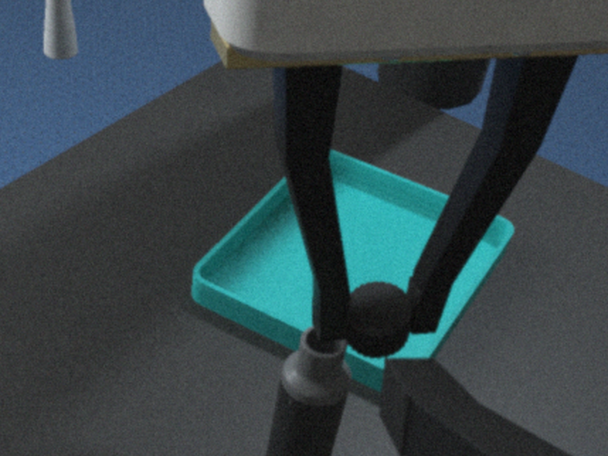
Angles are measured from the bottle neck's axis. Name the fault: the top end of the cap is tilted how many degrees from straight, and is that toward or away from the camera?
15 degrees toward the camera
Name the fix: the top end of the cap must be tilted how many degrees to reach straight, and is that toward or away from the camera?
15 degrees away from the camera
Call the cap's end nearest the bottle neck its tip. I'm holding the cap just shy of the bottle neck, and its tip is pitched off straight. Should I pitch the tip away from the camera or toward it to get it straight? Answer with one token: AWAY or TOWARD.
TOWARD
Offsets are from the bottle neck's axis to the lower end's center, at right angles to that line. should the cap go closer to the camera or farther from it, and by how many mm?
closer to the camera, 5.5 mm
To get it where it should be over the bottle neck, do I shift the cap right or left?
left
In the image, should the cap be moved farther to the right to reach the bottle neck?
No
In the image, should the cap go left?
Yes
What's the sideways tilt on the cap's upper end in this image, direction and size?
Left, 8°
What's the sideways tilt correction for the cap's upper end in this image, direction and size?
Right, 8°
